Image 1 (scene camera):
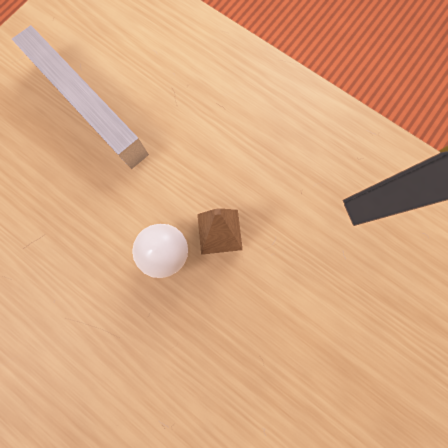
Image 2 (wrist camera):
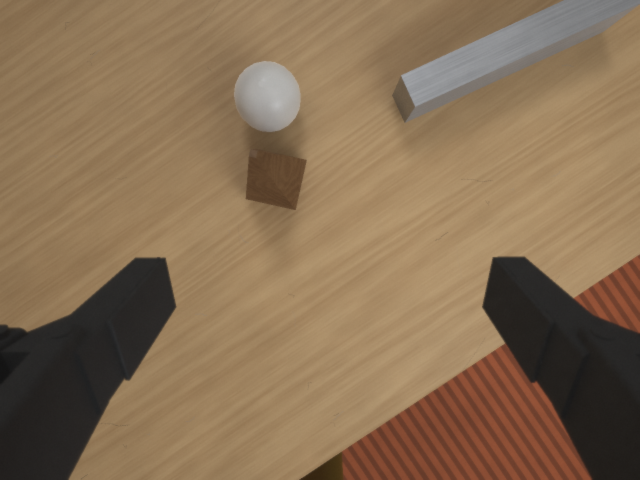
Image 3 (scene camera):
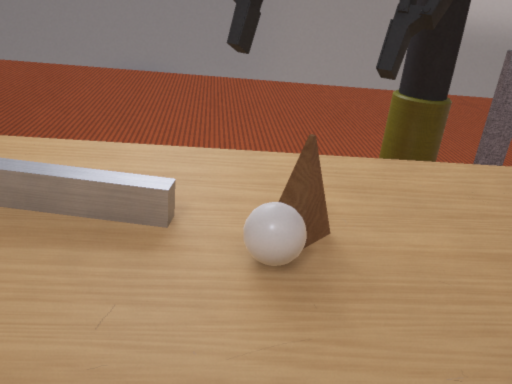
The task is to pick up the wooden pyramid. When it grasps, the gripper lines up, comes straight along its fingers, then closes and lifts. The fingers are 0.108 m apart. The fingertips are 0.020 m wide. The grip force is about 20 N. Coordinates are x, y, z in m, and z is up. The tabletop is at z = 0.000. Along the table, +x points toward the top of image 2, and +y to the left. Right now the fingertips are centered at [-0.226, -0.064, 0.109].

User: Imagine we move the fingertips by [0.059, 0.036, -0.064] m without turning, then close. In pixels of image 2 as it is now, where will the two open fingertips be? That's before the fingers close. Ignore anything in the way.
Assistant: [156, 155] and [363, 153]

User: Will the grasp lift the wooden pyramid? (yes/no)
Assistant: yes
